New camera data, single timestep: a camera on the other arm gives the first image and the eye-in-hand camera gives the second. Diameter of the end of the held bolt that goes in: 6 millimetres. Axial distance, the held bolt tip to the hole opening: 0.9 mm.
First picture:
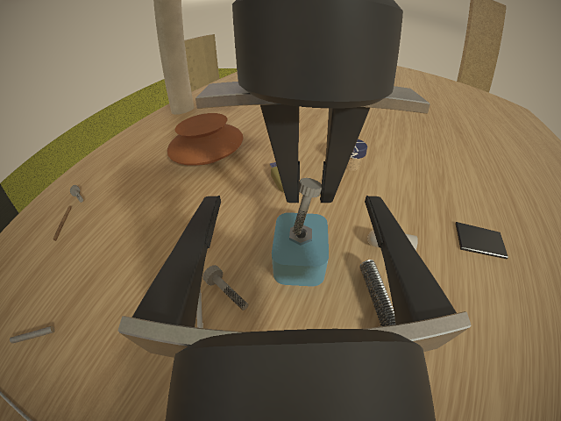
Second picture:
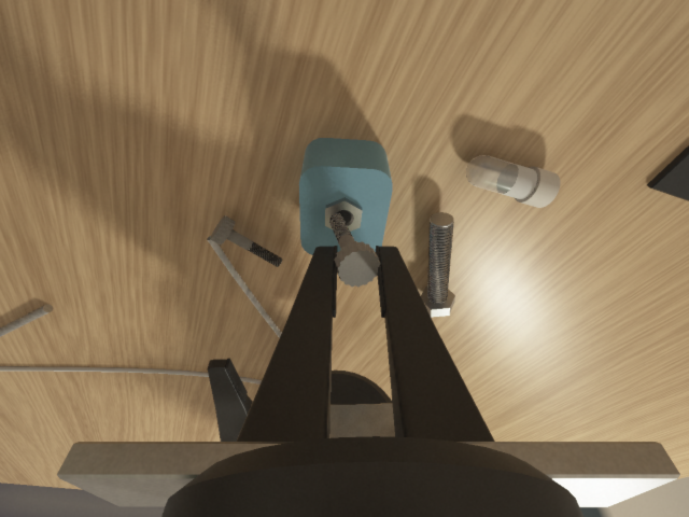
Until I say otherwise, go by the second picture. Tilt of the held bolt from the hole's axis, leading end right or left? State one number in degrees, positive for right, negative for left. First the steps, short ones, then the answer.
Leading end at (335, 219)
30 mm back along its center line: (353, 256)
If it were straight, that would be at (334, 270)
The difference has a component of 18.7 px right
At about 2.86 px/mm, that's 18.7 / 2.86 = 6.5 mm
Its back end leans asin(6.5 / 30) = 13° that way, so its leading end points left
Answer: -13

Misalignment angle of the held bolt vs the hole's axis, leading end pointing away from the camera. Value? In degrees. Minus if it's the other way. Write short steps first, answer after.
Leading end at (335, 219)
30 mm back along its center line: (353, 256)
If it were straight, that would be at (334, 270)
The difference has a component of 11.8 px towards the camera
At about 2.05 px/mm, that's 11.8 / 2.05 = 5.8 mm
Its back end leans asin(5.8 / 30) = 11° that way, so its leading end points away from the camera
Answer: 11
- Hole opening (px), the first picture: (300, 233)
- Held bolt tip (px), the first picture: (296, 232)
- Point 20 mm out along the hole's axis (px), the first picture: (301, 212)
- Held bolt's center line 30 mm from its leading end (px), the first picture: (307, 194)
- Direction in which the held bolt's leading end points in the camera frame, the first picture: [-0.21, 0.83, 0.51]
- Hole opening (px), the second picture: (343, 218)
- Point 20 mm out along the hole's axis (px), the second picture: (343, 250)
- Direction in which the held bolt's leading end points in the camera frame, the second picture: [-0.22, -0.52, 0.82]
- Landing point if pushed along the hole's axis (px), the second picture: (335, 218)
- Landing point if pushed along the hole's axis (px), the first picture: (296, 233)

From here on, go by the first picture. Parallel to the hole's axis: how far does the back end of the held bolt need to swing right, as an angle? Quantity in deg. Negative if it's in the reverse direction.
-12

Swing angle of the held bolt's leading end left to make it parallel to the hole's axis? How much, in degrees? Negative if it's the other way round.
-12
